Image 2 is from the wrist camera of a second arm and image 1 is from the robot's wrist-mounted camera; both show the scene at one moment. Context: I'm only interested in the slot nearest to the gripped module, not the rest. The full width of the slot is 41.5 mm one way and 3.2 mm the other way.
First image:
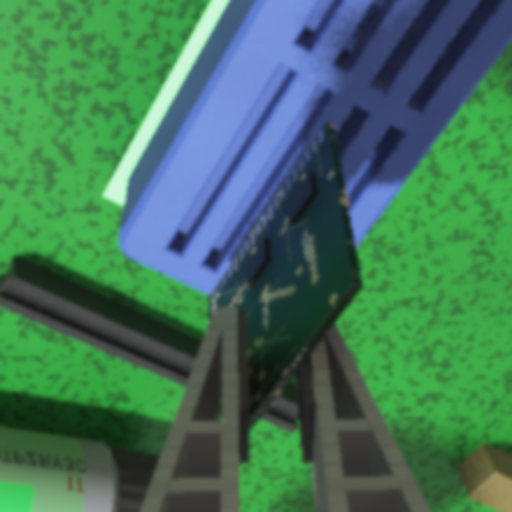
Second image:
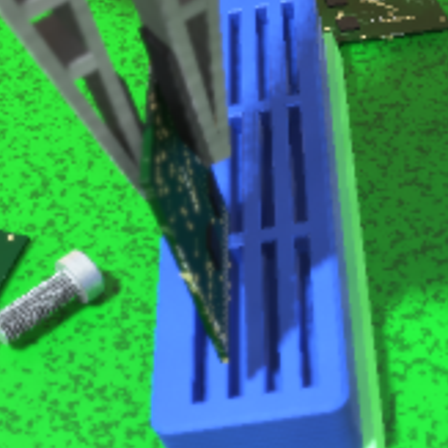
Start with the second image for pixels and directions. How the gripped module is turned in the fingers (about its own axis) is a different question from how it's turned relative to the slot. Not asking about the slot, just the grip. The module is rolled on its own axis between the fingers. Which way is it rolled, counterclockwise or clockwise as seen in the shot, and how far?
Clockwise, 30°
